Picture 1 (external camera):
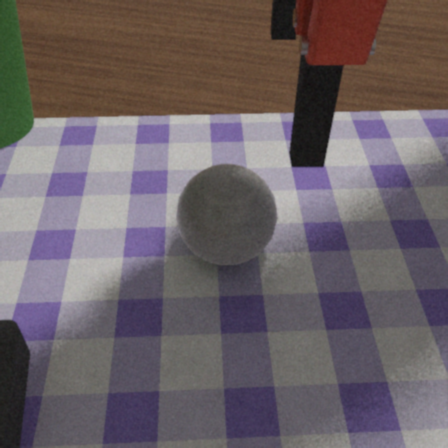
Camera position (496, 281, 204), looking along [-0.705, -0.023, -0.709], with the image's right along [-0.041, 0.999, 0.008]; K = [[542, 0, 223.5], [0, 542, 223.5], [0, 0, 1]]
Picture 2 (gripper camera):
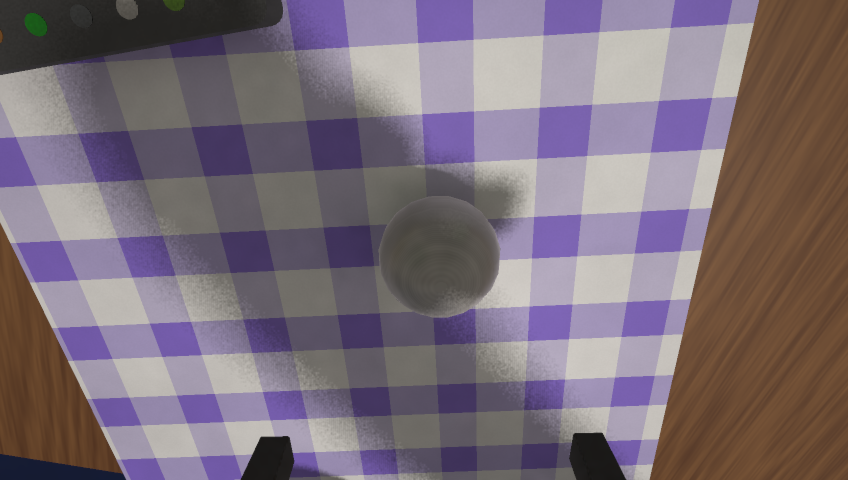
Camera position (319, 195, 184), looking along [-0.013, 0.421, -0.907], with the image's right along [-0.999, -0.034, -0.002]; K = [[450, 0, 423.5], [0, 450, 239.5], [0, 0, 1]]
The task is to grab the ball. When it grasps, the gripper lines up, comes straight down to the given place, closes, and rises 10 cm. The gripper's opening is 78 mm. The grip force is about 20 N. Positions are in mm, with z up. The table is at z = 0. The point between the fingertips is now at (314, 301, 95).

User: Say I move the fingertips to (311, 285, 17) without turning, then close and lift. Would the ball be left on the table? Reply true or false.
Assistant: false

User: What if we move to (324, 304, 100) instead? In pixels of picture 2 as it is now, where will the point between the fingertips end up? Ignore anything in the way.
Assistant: (394, 470)

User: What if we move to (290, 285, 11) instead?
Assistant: (484, 261)

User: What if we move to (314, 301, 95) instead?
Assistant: (431, 448)

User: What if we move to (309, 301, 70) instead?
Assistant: (442, 385)

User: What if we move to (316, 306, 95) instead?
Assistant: (421, 461)

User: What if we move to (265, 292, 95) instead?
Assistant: (611, 429)

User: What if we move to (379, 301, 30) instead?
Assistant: (269, 310)
